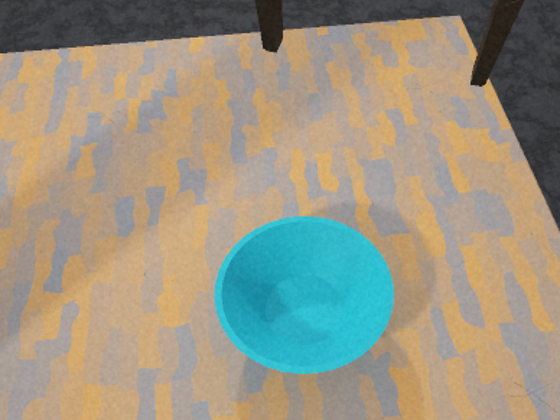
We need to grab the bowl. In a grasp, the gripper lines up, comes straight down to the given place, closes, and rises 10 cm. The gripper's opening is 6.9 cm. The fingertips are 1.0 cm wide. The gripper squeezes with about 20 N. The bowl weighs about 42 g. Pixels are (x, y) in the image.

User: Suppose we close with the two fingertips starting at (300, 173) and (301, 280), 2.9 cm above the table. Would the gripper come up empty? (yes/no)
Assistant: yes
